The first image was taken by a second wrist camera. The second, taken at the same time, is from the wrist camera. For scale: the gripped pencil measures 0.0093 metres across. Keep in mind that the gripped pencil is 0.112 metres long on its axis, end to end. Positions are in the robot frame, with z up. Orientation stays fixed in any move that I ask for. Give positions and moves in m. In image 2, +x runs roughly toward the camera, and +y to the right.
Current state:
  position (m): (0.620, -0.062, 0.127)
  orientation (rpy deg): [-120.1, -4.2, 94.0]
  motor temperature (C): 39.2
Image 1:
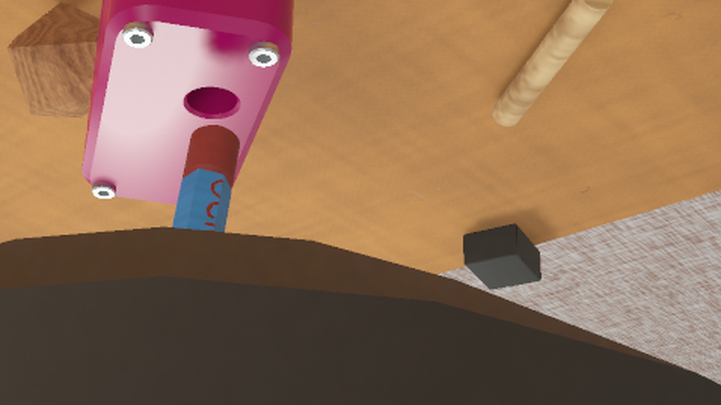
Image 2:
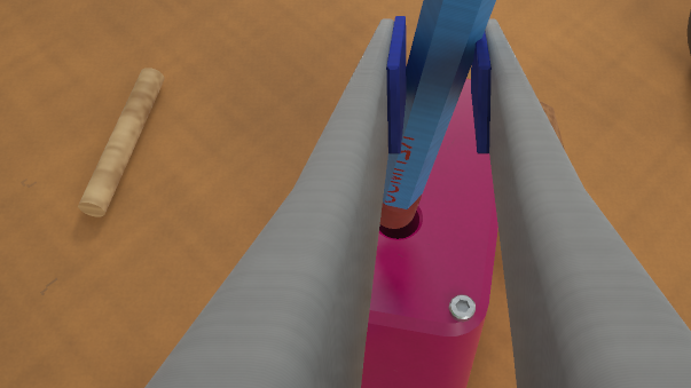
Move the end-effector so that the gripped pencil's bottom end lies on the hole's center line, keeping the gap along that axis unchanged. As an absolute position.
(0.616, -0.061, 0.127)

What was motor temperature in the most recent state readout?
39.2 C
